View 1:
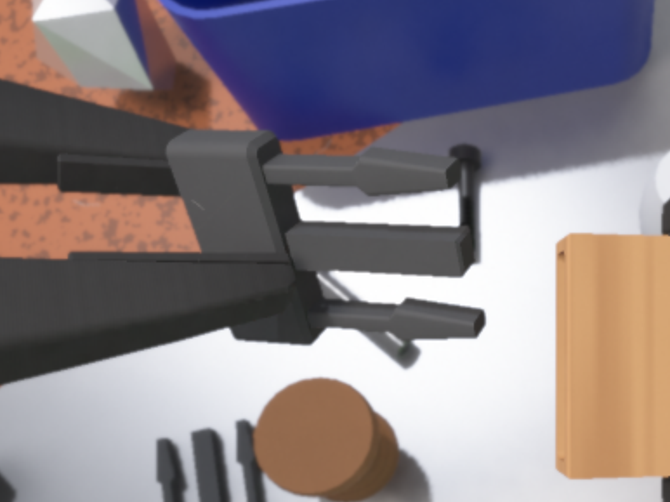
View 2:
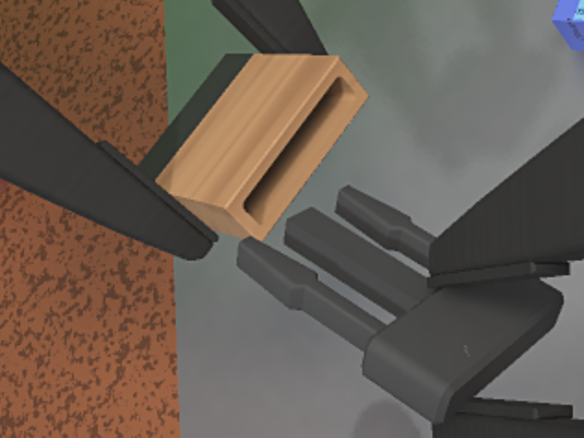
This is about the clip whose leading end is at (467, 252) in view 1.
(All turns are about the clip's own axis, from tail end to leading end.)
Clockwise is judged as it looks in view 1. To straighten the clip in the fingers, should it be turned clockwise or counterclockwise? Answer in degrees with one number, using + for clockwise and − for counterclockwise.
-30.4
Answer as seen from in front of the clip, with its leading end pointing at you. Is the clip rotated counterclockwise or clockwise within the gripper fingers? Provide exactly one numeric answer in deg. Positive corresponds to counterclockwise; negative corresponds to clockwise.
-30.4
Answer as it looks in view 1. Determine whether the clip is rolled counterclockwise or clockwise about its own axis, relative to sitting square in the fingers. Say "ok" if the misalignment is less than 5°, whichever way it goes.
clockwise
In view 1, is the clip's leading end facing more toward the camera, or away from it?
toward
